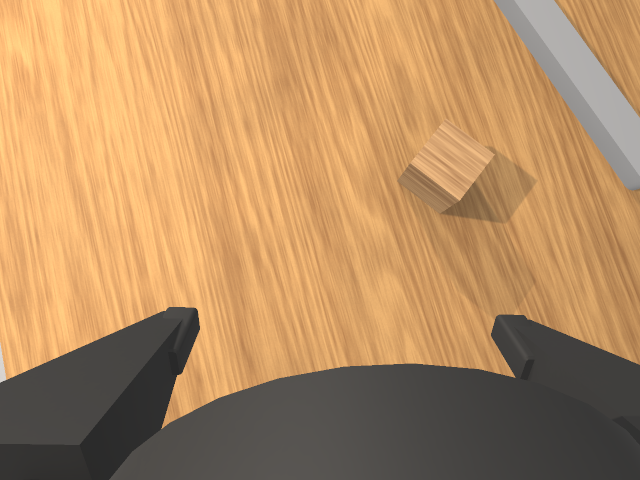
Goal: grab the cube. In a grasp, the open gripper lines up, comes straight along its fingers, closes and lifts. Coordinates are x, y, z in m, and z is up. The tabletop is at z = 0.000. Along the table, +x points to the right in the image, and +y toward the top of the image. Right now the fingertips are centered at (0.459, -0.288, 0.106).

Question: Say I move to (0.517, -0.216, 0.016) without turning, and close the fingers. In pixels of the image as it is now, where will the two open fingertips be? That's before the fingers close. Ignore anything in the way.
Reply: (369, 166) and (515, 171)

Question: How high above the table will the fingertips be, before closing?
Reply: 0.016 m

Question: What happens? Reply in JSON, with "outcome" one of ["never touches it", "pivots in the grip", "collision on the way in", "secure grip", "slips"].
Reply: {"outcome": "secure grip"}

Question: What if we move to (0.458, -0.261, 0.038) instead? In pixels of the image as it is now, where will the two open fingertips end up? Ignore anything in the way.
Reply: (243, 248) and (417, 252)

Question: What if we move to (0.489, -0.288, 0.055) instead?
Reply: (316, 312) and (510, 316)

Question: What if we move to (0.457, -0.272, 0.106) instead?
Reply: (197, 257) and (484, 264)

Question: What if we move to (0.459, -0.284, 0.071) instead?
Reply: (227, 300) and (446, 305)

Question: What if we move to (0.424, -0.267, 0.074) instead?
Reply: (126, 253) and (348, 258)

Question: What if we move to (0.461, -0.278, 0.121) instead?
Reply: (192, 277) and (527, 286)
